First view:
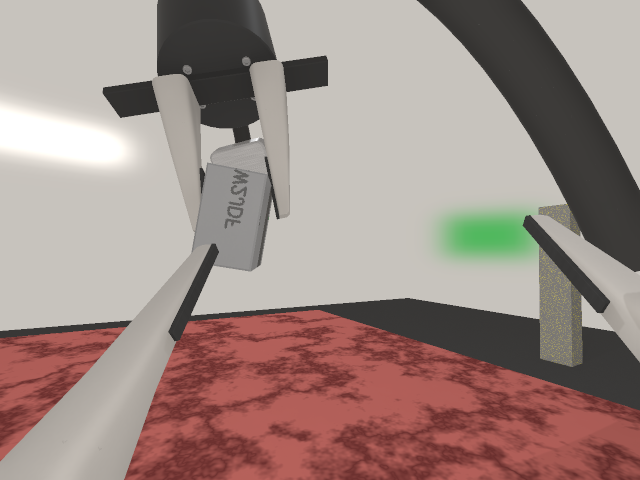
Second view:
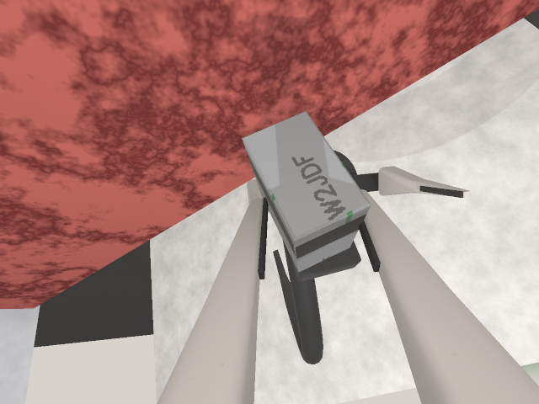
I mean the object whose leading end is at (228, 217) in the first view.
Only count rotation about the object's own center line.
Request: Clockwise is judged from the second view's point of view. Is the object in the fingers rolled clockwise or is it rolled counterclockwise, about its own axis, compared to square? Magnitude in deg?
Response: counterclockwise, 22°
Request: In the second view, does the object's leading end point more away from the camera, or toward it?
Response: away
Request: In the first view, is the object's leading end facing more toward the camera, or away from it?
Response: toward
